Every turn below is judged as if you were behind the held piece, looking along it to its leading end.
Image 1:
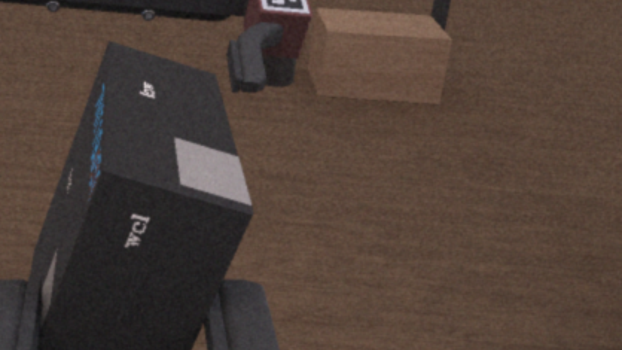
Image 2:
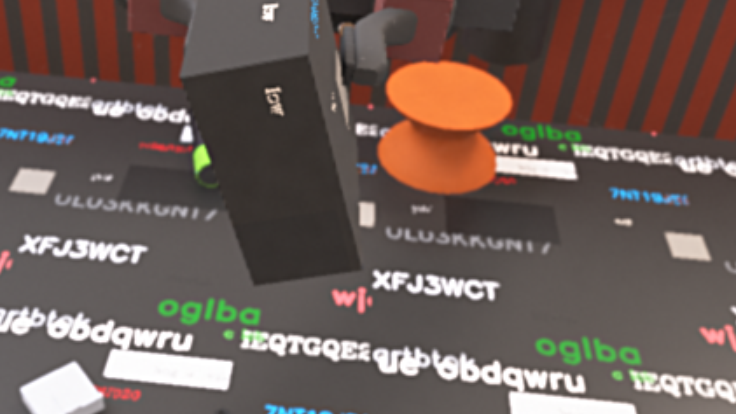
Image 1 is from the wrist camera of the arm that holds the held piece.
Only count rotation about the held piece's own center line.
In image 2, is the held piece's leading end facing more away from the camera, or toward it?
toward
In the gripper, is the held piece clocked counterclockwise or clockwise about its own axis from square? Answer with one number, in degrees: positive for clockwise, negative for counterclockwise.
19
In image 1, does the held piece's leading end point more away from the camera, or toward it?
away
